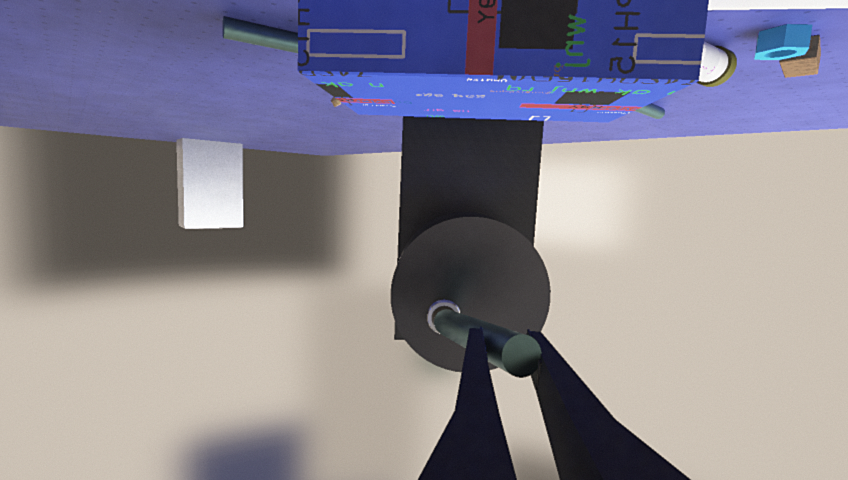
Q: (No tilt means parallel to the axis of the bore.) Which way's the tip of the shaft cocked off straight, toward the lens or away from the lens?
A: Away
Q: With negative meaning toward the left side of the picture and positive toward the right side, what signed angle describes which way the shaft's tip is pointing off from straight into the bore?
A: -14°
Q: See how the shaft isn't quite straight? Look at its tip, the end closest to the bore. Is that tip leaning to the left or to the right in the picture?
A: Left
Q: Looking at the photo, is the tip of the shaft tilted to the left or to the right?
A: To the left.
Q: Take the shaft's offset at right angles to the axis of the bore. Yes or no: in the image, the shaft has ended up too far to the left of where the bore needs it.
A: No
